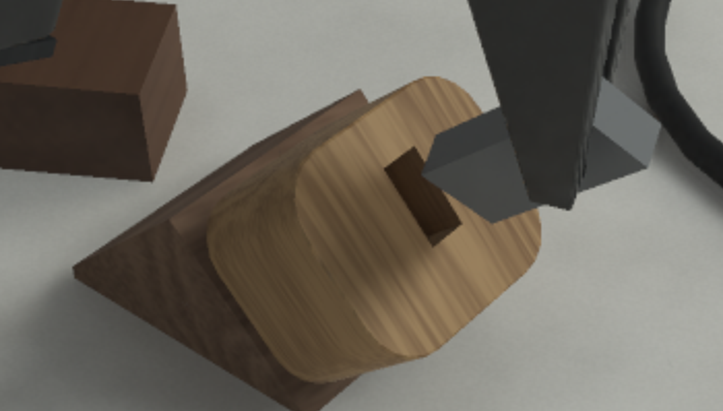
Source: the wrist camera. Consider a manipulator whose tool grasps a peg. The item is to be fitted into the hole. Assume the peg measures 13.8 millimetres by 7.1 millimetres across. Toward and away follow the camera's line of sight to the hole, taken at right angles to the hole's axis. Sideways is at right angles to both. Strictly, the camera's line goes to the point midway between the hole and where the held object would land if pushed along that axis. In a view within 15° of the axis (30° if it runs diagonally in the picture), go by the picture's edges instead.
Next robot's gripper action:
Roll the peg 28 degrees clockwise, as seen from its back end. Then push it straight in.
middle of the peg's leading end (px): (464, 179)
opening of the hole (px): (423, 196)
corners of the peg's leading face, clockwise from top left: (435, 134), (505, 184), (491, 224), (420, 175)
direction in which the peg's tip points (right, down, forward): [-0.65, 0.12, 0.75]
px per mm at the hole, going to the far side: 5.1
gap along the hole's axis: 10 mm
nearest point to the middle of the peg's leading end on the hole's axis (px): (464, 180)
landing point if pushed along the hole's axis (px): (423, 196)
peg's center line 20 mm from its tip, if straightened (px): (550, 145)
